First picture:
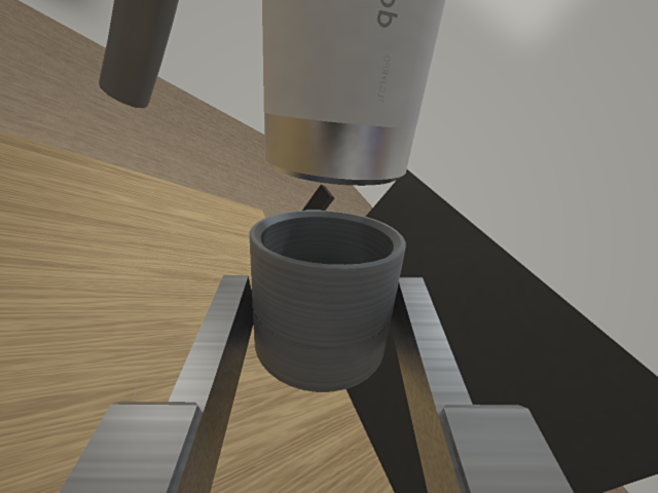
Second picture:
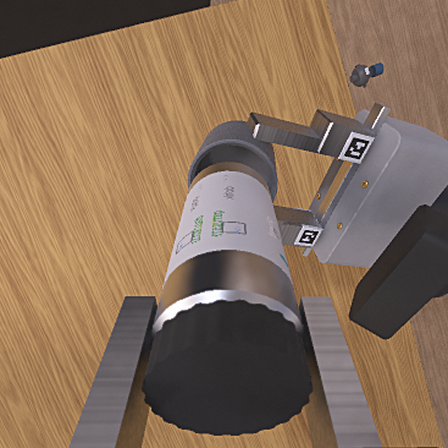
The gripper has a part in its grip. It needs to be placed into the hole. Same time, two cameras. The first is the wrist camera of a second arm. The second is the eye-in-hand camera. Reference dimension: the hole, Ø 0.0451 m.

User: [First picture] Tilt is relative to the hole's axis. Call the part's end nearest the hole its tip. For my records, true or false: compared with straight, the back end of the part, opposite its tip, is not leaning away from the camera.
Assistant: True
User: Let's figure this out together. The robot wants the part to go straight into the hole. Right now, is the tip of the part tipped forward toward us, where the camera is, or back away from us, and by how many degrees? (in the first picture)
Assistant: Back away from us, 5 degrees.
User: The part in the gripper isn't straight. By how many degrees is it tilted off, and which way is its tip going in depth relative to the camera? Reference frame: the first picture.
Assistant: 5°, tip away from the camera
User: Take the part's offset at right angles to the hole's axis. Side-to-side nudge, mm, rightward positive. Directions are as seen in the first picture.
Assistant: -1 mm
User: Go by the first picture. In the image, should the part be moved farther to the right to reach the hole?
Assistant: No
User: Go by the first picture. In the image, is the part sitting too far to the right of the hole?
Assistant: Yes
